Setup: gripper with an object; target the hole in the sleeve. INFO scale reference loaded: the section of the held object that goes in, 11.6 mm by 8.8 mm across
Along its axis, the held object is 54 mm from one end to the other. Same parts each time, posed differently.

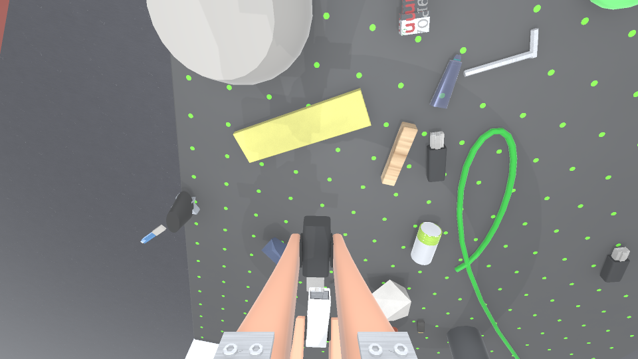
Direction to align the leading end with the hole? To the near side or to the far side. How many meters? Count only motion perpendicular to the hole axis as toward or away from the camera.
Near side, 0.003 m
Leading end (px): (315, 288)

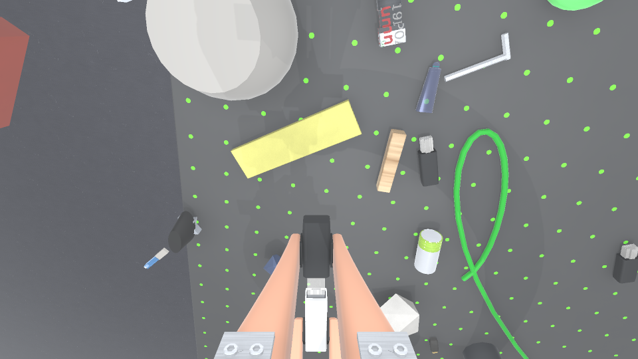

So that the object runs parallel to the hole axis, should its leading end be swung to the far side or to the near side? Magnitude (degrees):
0.0 deg

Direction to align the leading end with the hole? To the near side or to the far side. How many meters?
0.000 m
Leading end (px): (316, 291)

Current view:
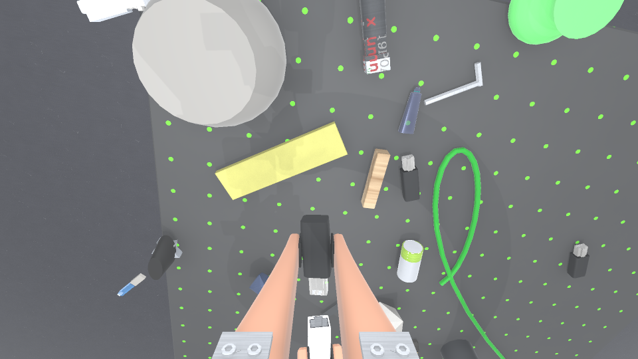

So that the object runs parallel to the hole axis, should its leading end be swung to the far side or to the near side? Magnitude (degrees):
Far side, 1.2 deg

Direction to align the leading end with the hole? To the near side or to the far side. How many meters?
Near side, 0.001 m
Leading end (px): (319, 292)

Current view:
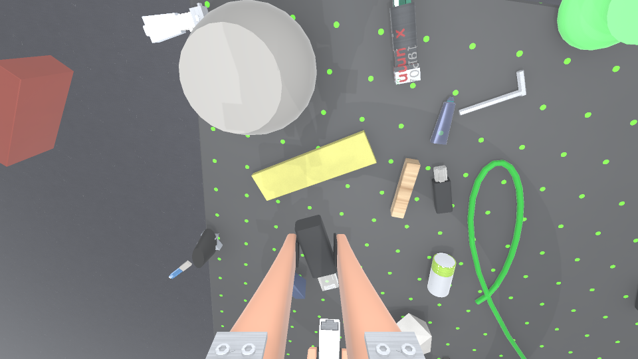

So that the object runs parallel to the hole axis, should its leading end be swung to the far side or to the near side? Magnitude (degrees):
Near side, 9.1 deg

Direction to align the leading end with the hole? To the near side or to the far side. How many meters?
0.000 m
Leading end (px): (330, 285)

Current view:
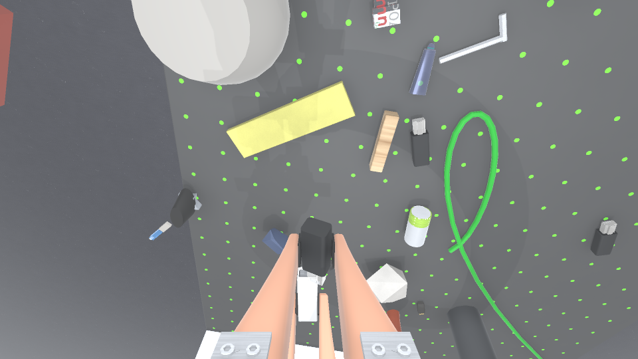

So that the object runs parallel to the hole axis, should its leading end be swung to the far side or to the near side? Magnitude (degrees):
Near side, 13.6 deg

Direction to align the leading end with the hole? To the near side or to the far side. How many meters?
Far side, 0.008 m
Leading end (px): (316, 279)

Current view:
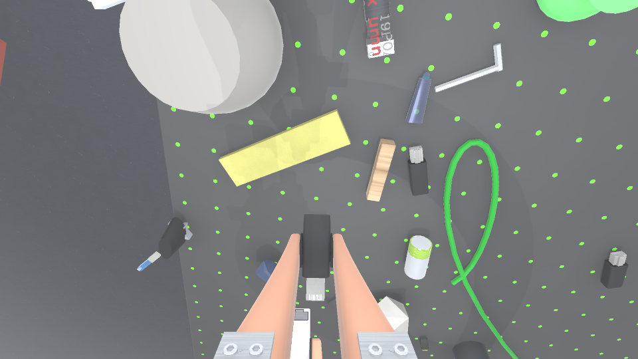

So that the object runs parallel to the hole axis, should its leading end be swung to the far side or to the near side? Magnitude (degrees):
Far side, 21.6 deg

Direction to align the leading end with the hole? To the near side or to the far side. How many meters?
Far side, 0.007 m
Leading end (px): (315, 298)

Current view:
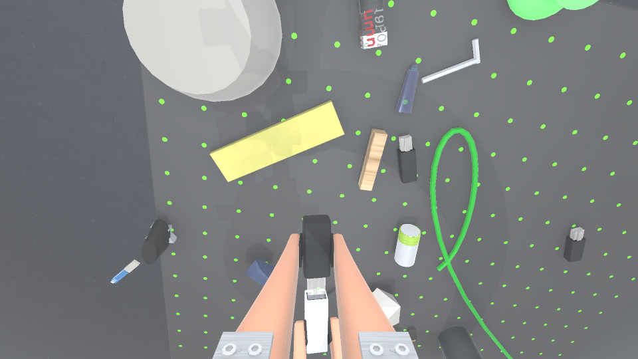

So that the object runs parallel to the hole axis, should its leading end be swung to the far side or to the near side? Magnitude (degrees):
Far side, 0.1 deg

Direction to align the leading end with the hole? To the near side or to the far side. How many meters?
0.000 m
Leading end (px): (316, 291)

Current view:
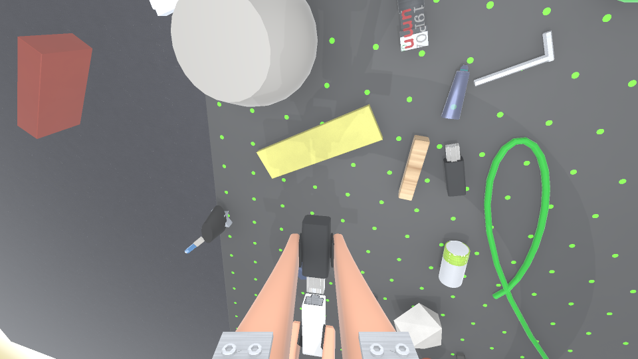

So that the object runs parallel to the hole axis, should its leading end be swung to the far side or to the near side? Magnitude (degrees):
Near side, 1.7 deg

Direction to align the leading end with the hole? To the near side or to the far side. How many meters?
Far side, 0.001 m
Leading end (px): (315, 290)
